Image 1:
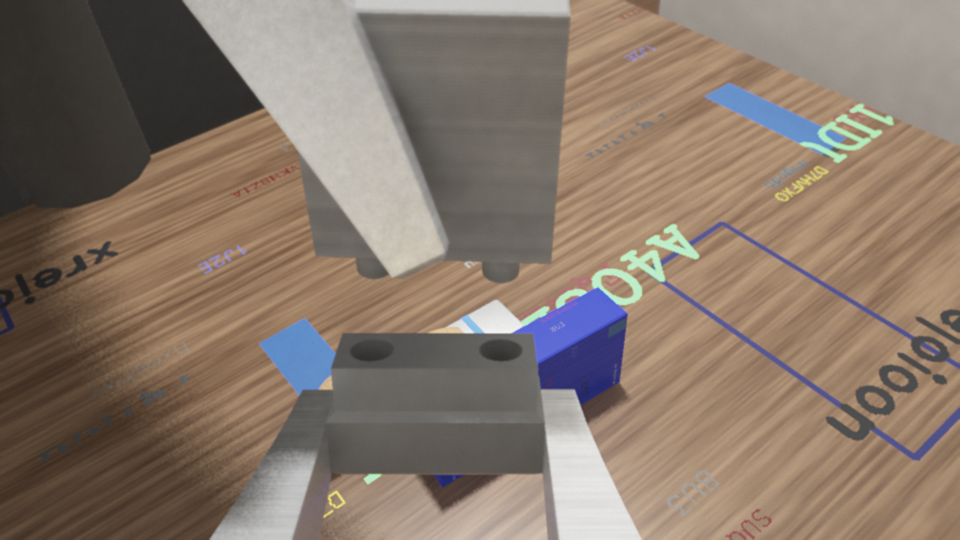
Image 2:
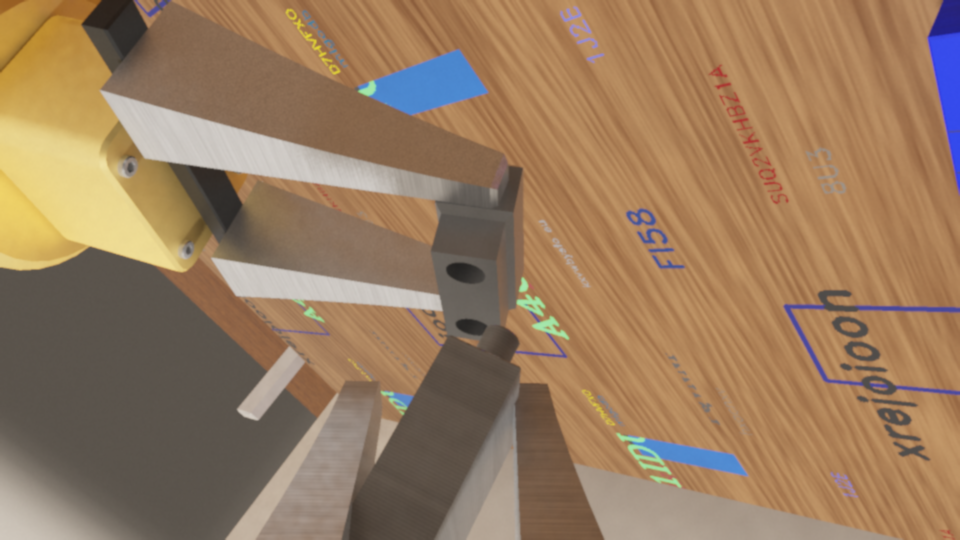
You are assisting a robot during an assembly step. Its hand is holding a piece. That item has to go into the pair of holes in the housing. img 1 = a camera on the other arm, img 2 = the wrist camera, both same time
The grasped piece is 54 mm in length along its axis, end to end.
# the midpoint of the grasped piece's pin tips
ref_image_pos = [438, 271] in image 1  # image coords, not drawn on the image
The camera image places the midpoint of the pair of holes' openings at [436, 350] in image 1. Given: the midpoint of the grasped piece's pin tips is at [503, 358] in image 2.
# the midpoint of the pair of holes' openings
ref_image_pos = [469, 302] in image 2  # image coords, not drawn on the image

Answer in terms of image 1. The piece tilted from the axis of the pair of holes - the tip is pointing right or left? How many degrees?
Right, 1°
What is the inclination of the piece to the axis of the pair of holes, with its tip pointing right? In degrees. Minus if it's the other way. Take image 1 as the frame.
1
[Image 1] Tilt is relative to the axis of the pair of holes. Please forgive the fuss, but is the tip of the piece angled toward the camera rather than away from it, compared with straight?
No
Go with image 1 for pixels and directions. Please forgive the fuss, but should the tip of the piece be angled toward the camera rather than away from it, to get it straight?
Yes
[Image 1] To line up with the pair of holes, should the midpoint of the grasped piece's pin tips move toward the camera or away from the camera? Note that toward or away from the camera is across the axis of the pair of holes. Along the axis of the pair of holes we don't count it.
Toward
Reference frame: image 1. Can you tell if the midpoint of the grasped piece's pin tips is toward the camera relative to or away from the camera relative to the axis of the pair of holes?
Away
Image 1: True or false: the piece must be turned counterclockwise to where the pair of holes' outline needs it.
True
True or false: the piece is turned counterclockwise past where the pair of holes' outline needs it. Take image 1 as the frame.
False
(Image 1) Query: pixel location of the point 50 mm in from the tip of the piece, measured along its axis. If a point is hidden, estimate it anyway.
[426, 19]
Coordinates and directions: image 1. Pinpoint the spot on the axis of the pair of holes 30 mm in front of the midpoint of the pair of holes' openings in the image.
[432, 199]
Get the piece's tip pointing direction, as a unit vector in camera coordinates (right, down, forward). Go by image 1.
[0.00, 0.77, 0.64]
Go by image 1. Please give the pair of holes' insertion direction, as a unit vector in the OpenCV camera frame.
[0.00, 0.91, 0.41]
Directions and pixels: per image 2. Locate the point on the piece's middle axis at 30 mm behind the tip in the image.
[435, 489]
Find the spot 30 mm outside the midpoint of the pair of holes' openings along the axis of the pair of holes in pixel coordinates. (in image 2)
[438, 433]
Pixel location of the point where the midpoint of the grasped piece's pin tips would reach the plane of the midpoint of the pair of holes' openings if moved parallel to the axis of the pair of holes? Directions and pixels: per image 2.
[513, 308]
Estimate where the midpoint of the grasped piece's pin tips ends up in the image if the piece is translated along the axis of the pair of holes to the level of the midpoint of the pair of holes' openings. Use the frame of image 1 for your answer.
[439, 325]
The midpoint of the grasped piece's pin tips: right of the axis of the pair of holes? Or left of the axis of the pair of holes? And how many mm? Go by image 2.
Right, 9.6 mm
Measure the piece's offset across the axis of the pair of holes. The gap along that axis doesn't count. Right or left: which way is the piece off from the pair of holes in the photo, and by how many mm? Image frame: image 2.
Right, 9.6 mm
